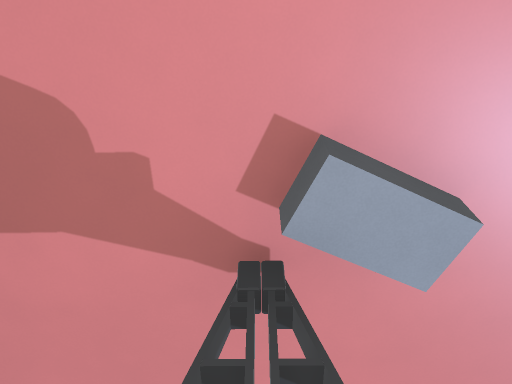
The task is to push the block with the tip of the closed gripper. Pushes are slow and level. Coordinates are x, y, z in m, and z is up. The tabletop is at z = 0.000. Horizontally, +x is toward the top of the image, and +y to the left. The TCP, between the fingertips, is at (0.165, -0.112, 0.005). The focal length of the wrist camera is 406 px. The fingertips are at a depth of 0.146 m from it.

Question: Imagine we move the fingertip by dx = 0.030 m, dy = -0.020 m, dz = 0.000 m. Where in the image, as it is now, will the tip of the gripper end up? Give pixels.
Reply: (321, 199)

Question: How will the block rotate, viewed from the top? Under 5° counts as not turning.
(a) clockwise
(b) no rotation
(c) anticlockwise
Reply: a

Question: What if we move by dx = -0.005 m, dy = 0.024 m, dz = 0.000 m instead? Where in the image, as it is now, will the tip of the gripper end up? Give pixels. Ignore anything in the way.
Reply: (194, 283)

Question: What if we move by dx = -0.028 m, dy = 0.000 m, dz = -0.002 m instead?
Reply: (260, 325)
